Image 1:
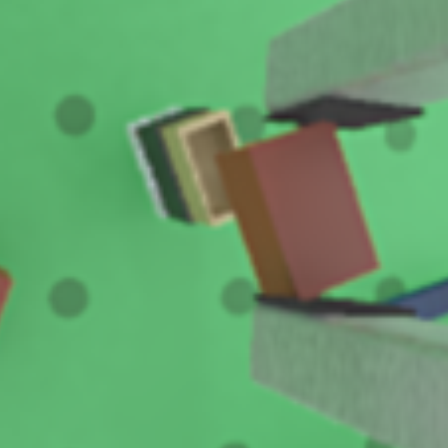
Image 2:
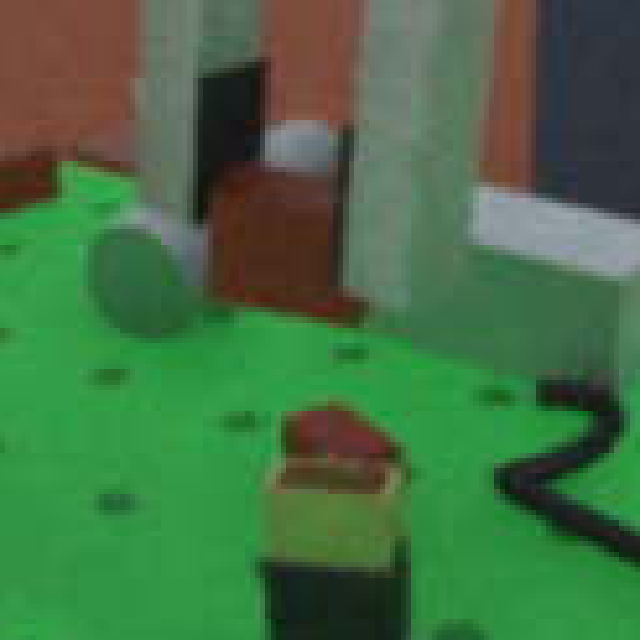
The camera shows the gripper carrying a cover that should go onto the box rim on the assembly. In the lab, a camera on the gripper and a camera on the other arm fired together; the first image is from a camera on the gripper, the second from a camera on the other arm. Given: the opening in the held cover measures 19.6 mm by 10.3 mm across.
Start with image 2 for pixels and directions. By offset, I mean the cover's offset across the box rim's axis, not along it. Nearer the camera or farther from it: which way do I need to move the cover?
Nearer the camera.

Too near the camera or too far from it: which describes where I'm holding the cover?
Too far from it.

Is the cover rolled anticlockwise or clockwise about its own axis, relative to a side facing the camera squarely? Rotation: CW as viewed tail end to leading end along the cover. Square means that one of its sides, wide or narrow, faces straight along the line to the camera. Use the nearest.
Clockwise

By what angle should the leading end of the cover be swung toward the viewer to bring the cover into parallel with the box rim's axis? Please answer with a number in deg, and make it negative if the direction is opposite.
3

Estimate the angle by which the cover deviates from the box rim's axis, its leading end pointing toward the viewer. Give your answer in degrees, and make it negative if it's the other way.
-3

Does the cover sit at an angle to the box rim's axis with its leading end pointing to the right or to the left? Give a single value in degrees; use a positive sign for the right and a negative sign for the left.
-5

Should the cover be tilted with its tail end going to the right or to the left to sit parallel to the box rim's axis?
Left

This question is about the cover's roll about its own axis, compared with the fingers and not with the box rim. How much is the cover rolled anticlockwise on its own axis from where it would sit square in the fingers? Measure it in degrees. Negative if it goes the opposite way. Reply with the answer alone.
23

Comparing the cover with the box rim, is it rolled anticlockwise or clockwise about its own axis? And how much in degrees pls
Clockwise, 2 deg

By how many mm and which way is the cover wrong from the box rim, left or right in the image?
4.5 mm left

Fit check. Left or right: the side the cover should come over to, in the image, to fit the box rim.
Right
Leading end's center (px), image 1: (274, 211)
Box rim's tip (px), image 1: (219, 168)
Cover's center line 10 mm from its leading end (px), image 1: (298, 210)
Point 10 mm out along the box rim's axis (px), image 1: (236, 170)
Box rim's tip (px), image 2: (333, 478)
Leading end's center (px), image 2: (295, 297)
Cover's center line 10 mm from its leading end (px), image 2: (298, 234)
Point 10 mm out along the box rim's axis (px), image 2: (330, 419)
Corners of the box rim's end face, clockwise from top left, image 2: (280, 456), (401, 467), (388, 500), (263, 488)
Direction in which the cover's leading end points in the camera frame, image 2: [-0.13, 0.90, 0.42]
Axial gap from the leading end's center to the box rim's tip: 28.5 mm
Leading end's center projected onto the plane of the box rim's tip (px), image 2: (303, 468)
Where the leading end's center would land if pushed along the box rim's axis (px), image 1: (219, 198)
